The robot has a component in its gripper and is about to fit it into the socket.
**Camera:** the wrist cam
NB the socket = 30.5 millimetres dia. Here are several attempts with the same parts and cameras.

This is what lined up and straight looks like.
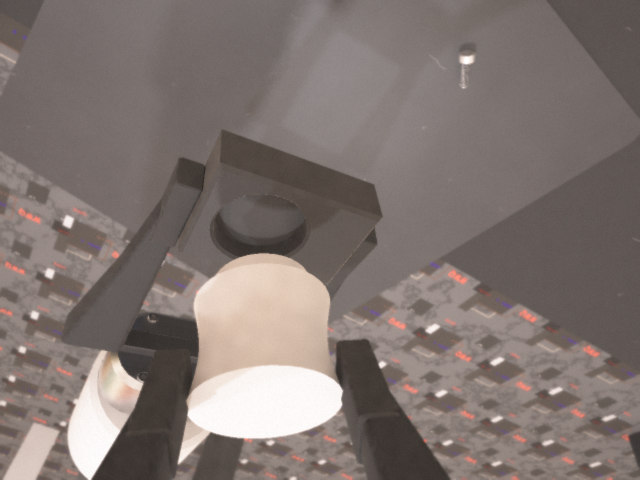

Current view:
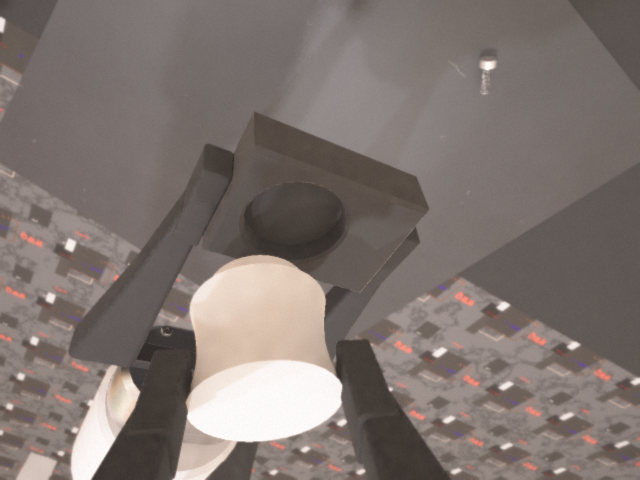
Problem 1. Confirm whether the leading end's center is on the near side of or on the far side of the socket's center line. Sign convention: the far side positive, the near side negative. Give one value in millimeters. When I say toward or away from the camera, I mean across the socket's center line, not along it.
15
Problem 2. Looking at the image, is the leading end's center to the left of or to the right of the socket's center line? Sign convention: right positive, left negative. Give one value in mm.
-12
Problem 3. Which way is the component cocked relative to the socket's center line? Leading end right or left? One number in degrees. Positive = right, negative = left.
-2
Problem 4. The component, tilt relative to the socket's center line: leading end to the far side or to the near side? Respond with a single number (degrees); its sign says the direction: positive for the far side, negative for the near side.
0
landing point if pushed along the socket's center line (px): [257, 263]
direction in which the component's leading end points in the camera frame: [-0.14, -0.69, 0.71]
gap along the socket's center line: 10 mm
